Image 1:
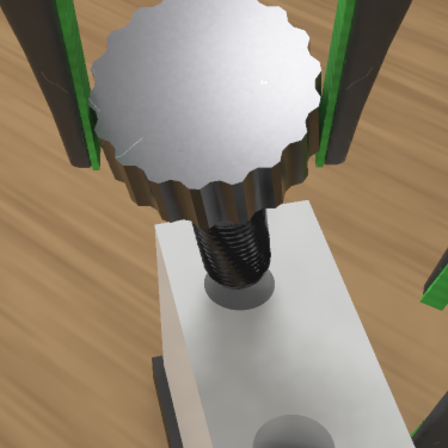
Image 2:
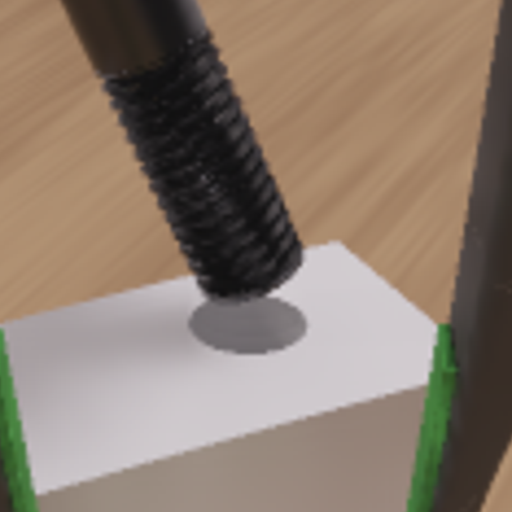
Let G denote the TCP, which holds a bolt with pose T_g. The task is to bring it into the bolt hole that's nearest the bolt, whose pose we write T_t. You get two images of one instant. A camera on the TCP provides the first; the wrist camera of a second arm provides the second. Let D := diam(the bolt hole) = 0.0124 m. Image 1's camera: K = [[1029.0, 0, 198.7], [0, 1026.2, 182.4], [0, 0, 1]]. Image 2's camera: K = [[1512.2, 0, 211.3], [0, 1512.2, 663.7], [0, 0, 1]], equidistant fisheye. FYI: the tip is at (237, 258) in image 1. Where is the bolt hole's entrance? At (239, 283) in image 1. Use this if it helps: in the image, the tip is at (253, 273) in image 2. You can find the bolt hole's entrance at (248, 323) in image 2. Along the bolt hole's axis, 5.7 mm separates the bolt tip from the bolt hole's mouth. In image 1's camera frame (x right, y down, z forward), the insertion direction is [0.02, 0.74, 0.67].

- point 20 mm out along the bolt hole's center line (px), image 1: (240, 200)
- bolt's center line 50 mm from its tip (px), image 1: (208, 112)
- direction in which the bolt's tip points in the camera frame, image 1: [0.11, 0.44, 0.89]
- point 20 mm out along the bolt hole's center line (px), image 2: (251, 149)
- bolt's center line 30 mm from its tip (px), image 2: (137, 18)
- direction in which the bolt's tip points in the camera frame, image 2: [0.37, 0.67, 0.64]
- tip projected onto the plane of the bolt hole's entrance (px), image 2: (252, 320)
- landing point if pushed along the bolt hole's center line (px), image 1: (237, 281)

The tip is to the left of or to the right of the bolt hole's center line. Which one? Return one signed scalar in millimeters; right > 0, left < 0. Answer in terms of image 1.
-0.4

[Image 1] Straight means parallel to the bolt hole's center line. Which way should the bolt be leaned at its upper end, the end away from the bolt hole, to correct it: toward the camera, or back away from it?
Back away from it

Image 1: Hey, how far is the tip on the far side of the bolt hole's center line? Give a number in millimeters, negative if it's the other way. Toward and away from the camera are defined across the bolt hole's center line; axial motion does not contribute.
0.5

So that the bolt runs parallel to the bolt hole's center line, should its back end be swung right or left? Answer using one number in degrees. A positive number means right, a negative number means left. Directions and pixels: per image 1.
4
